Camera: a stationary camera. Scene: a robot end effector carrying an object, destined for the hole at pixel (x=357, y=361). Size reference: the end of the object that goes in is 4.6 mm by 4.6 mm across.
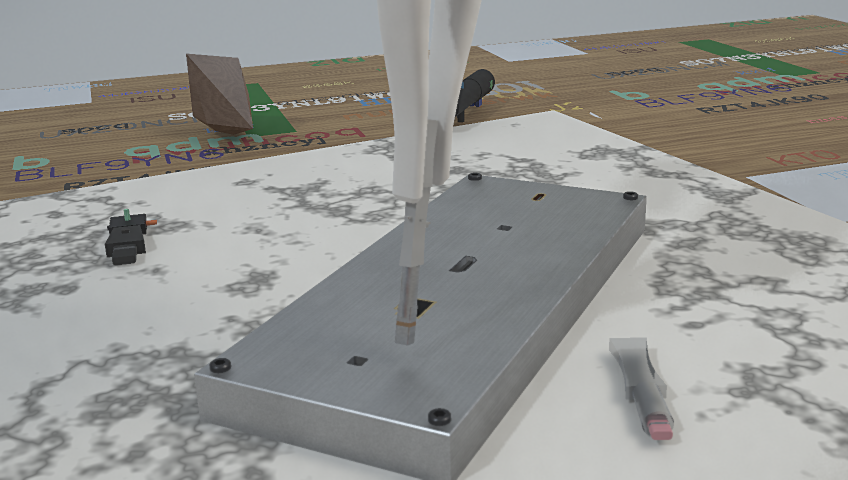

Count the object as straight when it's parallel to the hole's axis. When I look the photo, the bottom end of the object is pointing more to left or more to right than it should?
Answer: left
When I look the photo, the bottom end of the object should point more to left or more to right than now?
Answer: right
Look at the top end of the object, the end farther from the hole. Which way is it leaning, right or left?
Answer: Right
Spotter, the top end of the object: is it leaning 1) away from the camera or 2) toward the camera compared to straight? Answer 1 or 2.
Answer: 1
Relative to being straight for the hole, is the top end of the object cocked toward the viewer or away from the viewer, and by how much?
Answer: Away from the viewer, 14°
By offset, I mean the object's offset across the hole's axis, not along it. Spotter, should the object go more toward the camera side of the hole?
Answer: No
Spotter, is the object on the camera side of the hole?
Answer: Yes
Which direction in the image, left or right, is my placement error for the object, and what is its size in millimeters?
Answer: Right, 14.0 mm
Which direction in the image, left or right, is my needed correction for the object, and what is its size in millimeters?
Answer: Left, 14.0 mm
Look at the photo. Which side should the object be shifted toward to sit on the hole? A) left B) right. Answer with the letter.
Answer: A
